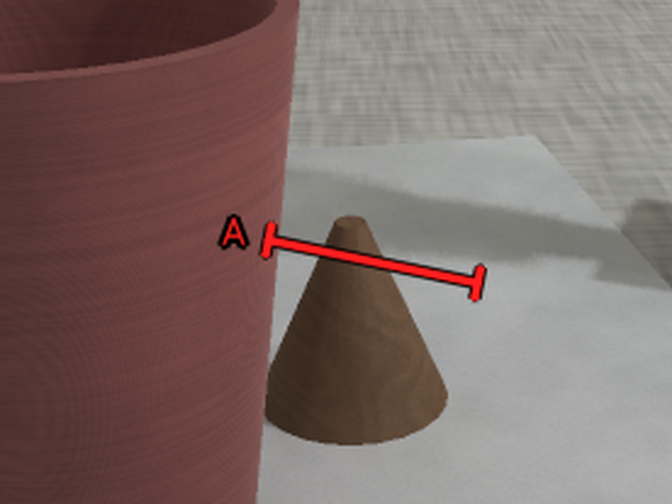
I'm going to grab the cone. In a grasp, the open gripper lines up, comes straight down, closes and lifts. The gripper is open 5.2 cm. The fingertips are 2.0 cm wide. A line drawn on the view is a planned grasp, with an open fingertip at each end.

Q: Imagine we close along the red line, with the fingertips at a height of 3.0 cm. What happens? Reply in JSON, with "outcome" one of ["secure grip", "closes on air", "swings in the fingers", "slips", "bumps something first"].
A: {"outcome": "secure grip"}
